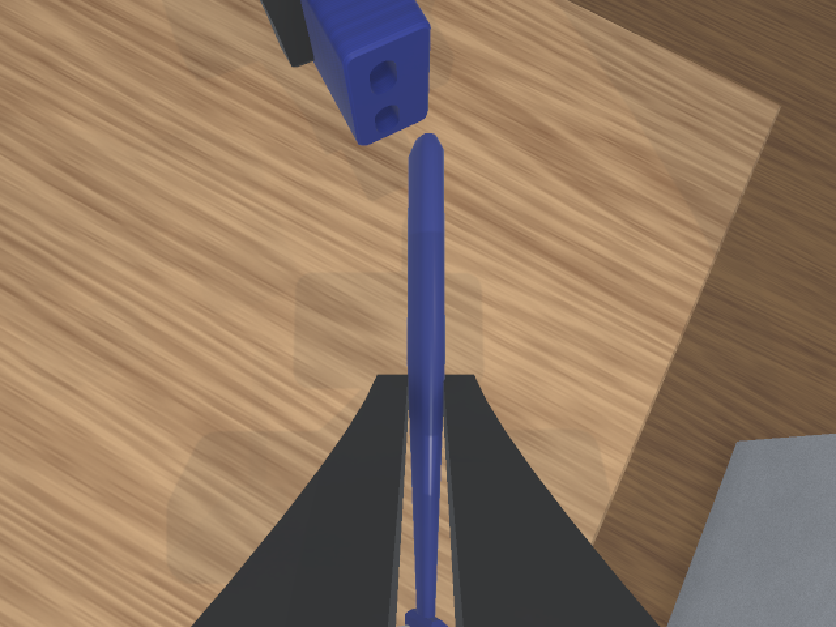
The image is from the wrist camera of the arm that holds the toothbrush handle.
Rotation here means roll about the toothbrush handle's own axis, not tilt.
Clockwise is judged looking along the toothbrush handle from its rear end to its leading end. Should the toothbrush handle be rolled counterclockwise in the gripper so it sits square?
Yes

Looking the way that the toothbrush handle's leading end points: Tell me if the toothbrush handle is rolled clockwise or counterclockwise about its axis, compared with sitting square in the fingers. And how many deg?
30 degrees clockwise
